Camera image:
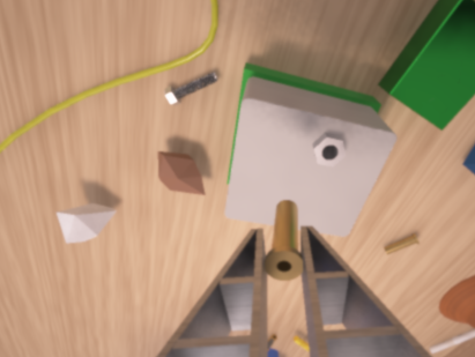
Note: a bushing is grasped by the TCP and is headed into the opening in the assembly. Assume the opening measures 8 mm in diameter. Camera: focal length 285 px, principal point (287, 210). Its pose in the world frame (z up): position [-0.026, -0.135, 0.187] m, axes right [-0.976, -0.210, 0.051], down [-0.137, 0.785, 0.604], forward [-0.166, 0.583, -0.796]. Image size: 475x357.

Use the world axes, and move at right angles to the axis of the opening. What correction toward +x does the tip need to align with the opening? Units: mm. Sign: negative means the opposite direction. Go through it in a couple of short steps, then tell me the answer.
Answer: Move to the right ≈ 21.9 mm, along [-0.90, -0.44, 0.00]
Move away from the viewer ≈ 5.1 mm, along [-0.44, 0.90, 0.00]
x: 21.9 × -0.9 + 5.1 × -0.44 = -22.0 mm
Answer: -22.0
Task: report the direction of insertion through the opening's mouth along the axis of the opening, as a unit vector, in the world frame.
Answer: [0.00, 0.00, -1.00]
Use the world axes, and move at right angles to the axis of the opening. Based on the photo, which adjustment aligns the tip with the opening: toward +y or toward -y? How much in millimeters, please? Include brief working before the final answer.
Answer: Move to the right ≈ 21.9 mm, along [-0.90, -0.44, 0.00]
Move away from the viewer ≈ 5.1 mm, along [-0.44, 0.90, 0.00]
y: 21.9 × -0.44 + 5.1 × 0.9 = -5.0 mm
Answer: -y, 5.0 mm
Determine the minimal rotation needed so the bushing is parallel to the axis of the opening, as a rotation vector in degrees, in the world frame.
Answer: [-5, -5, 0]
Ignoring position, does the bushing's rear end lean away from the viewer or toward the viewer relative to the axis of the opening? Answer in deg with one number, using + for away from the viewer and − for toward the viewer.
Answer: -7
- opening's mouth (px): (329, 152)
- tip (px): (286, 209)
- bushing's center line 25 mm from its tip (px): (284, 255)
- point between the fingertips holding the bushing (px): (282, 249)
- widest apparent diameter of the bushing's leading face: 22 px
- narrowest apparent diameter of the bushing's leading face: 19 px
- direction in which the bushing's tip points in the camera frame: [0.02, -0.51, 0.86]
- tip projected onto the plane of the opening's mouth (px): (282, 154)
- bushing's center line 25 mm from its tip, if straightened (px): (291, 262)
